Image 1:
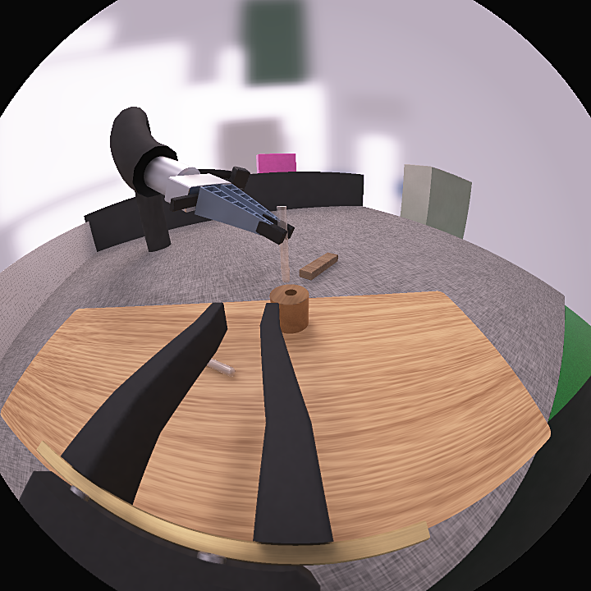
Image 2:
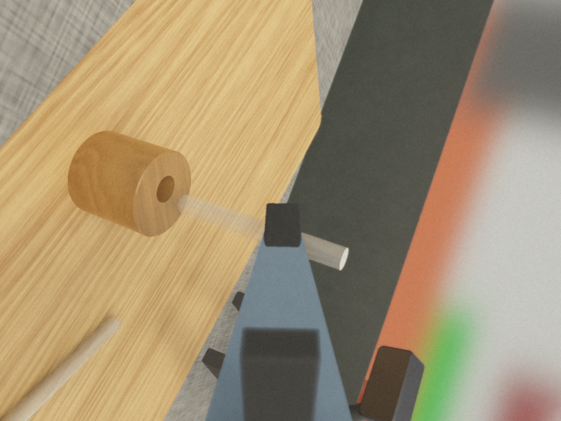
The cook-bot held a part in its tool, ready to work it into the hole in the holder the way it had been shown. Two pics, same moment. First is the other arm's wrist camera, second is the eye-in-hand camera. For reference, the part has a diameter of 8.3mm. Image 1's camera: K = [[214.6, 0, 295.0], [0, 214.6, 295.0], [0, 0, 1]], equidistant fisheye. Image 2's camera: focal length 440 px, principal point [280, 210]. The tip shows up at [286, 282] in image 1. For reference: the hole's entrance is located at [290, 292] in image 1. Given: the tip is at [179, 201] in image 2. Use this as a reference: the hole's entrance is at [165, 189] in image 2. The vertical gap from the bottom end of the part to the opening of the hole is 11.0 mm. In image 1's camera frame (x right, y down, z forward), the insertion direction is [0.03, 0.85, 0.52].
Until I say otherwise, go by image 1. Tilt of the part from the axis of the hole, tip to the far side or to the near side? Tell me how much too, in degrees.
near side, 3°
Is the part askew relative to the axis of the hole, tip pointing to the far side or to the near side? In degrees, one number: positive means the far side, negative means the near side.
-3
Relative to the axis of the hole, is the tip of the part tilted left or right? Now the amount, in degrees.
right, 1°
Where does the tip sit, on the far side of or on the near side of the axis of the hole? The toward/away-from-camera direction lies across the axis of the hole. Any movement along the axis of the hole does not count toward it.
far side
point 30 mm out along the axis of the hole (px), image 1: [289, 265]
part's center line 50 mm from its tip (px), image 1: [282, 232]
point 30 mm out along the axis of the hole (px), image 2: [224, 210]
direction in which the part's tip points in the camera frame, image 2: [-0.88, -0.28, 0.37]
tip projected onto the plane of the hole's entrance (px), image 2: [158, 194]
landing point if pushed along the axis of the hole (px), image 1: [286, 291]
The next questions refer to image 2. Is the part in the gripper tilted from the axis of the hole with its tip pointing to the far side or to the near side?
far side
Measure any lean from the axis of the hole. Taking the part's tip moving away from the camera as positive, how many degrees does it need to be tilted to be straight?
-3°
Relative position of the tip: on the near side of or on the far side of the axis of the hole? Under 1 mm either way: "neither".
near side
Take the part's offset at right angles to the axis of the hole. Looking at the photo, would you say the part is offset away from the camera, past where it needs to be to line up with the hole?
No
